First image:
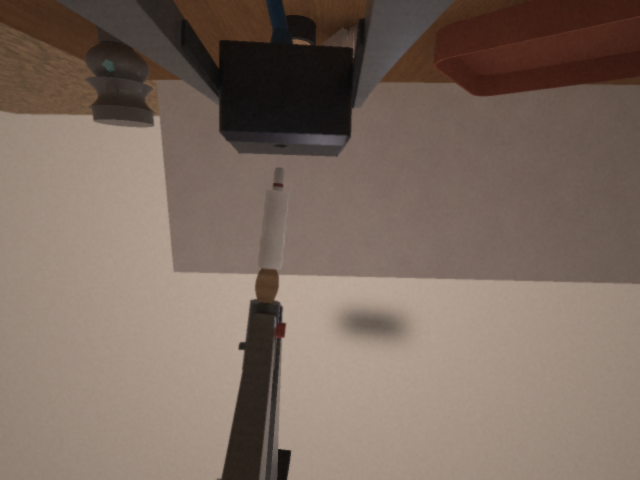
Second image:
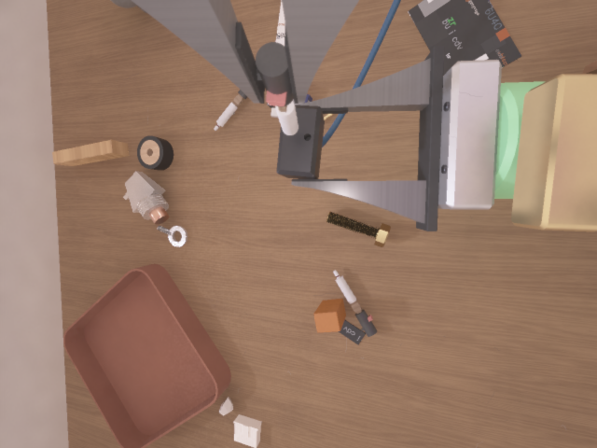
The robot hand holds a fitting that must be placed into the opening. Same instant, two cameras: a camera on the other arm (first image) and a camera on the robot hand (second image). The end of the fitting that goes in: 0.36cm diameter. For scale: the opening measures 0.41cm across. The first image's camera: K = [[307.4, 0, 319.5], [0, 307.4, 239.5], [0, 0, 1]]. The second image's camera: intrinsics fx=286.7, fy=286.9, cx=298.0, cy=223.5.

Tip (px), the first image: [279, 168]
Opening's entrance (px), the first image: [280, 145]
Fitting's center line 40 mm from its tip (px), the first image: [267, 283]
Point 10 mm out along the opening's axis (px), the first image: [280, 177]
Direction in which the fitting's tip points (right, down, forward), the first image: [0.10, -0.99, 0.02]
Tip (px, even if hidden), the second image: [291, 132]
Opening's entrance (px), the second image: [307, 137]
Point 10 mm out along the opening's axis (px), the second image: [305, 132]
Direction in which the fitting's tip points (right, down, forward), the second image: [0.06, 0.01, 1.00]
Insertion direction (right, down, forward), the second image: [0.16, -0.07, 0.98]
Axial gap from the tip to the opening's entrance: 6 mm
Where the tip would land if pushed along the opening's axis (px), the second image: [293, 135]
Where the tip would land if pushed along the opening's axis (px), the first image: [280, 151]

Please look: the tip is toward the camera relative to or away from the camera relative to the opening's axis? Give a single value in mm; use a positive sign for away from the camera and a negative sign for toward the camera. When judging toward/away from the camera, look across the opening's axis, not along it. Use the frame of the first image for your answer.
8

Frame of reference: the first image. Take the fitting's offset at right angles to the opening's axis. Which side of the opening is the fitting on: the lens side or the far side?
the far side

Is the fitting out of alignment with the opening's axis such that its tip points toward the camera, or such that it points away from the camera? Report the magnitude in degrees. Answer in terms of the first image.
Away, 4.8 degrees

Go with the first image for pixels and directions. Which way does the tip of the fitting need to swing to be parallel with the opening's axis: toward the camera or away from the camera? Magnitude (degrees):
Toward, 4.8 degrees

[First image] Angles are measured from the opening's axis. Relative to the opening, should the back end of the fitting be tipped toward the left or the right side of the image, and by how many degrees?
Toward the right side, 5.4 degrees

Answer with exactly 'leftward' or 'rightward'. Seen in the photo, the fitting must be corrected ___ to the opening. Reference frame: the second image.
rightward

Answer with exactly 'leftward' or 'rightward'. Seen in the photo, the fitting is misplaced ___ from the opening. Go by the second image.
leftward
